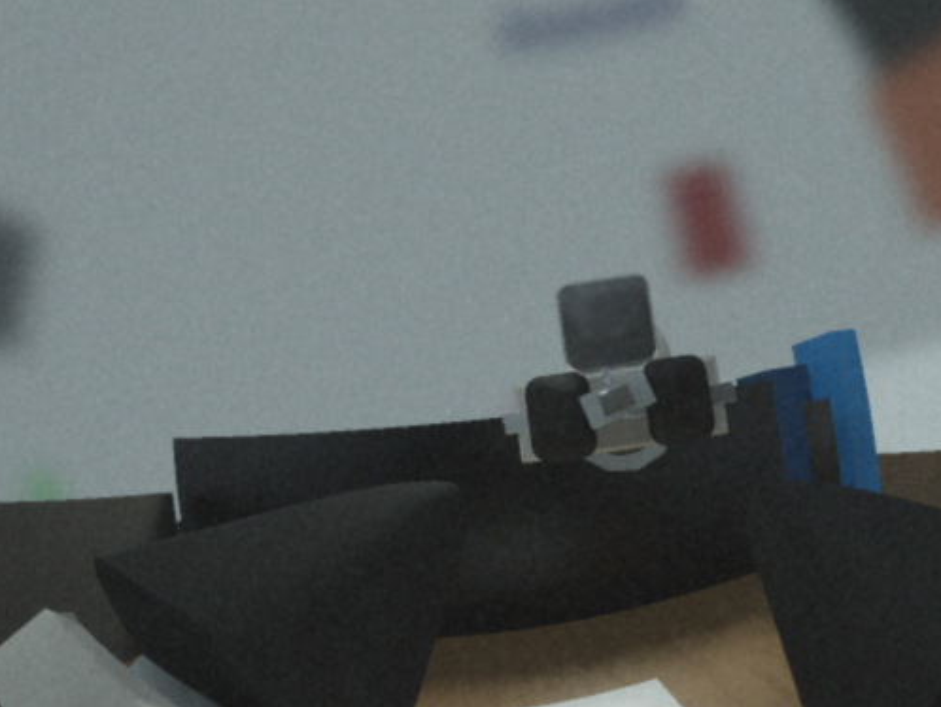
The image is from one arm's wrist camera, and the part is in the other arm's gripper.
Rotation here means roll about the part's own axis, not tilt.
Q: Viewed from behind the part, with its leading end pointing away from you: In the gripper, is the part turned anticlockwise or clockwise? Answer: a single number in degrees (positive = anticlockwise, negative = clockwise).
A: -16

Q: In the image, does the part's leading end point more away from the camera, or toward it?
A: toward

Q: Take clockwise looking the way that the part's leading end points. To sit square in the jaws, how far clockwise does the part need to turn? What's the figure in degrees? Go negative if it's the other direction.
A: -16

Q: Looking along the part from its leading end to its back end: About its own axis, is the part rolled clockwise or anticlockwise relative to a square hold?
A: anticlockwise

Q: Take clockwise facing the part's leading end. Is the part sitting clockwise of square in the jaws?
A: no
